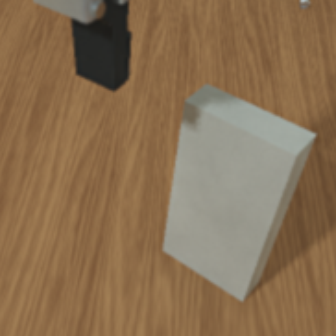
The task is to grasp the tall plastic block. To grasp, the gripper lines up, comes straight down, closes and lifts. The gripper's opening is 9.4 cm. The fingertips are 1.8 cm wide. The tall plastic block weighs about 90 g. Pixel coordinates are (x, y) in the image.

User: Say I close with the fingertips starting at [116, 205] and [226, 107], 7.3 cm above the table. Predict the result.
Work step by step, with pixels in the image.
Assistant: Way in: clear.
The fingers overlap it by 3.4 cm from their tips.
Width at the pads: 1.7 cm
Once gripped, the pads press on it head-on.
Weight: about 90 g
Center of mass: [226, 202], 2.6 cm horizontally from the middle of where it's gripped
The pads can hold that.
Answer: It's held firmly, and lifts cleanly.
